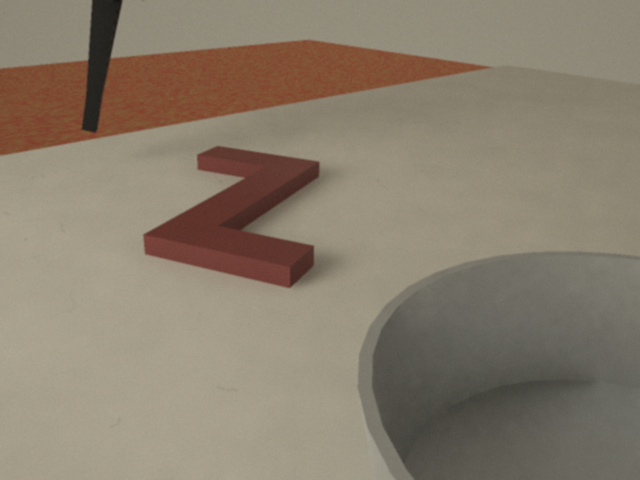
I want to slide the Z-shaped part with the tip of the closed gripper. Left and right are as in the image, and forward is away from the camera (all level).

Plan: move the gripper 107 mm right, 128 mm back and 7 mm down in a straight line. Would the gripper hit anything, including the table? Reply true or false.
false
